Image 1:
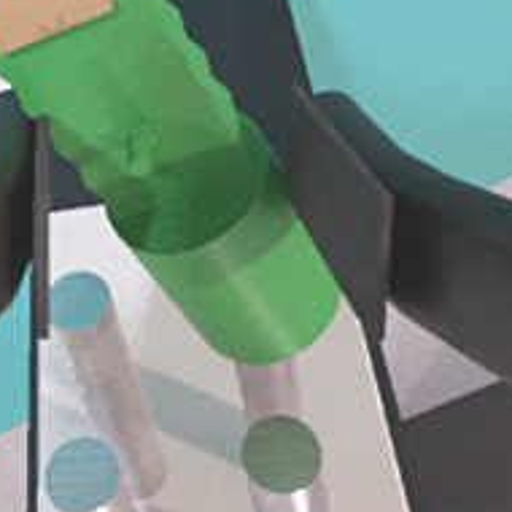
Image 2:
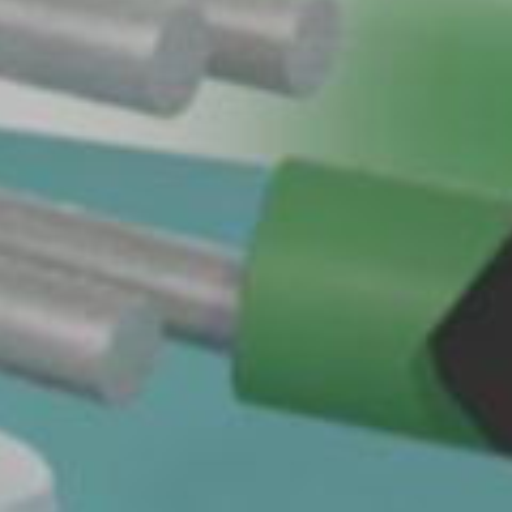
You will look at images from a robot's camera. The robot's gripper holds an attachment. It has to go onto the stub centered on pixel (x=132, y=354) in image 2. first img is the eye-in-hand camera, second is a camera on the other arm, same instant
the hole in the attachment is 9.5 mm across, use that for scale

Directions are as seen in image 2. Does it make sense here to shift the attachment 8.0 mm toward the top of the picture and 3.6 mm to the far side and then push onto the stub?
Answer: No. That move goes the wrong way. Swing the attachment's tail end 4° toward the bottom of the picture and 15° to the near side, pivoting on its leading end. Shift the attachment 8.0 mm toward the bottom of the picture and 3.6 mm to the far side. Then slide it straight on.
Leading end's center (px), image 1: (265, 289)
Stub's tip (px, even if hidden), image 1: (251, 277)
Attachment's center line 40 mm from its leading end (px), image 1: (109, 72)
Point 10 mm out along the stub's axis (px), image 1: (242, 229)
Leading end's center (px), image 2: (262, 278)
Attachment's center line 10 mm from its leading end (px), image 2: (399, 306)
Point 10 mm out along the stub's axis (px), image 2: (248, 388)
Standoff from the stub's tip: 10.2 mm
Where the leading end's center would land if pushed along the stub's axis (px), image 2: (140, 245)
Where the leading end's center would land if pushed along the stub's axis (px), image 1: (273, 337)
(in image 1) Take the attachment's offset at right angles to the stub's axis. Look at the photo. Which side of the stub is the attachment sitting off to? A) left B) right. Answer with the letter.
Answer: B
